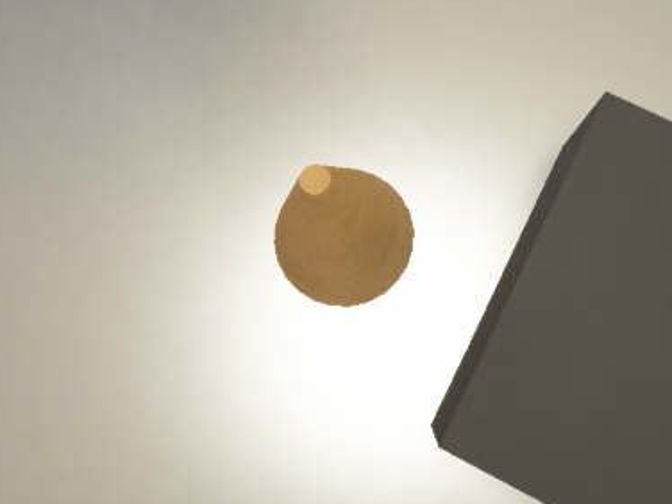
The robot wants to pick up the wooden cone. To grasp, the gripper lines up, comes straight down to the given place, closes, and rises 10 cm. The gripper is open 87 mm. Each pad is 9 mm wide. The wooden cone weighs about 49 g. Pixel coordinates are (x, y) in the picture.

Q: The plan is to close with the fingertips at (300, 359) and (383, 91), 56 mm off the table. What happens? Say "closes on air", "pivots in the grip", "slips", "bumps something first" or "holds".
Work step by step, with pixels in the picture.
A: Way in: clear.
The fingers overlap it by 32 mm from their tips.
Width at the pads: 23 mm
Once gripped, the pads press on it about 15° from head-on.
Weight: about 49 g
Center of mass: (337, 224), 6 mm horizontally from the middle of where it's gripped
The pads can hold that.
Answer: holds
